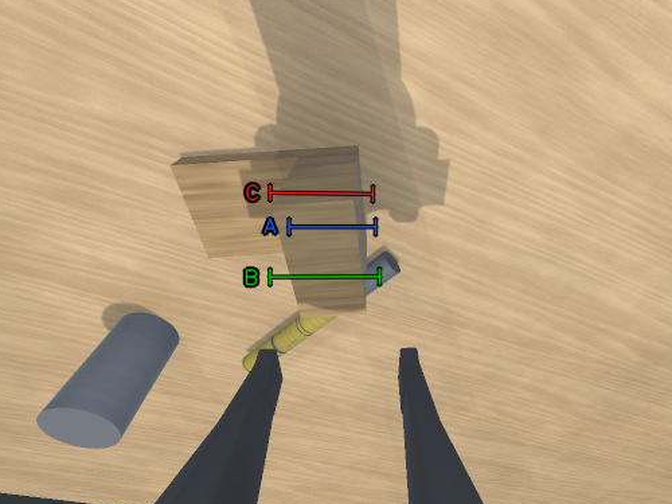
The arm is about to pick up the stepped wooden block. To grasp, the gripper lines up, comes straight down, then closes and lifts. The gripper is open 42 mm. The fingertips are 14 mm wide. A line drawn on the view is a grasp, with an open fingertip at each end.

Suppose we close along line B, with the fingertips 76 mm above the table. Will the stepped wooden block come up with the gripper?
No
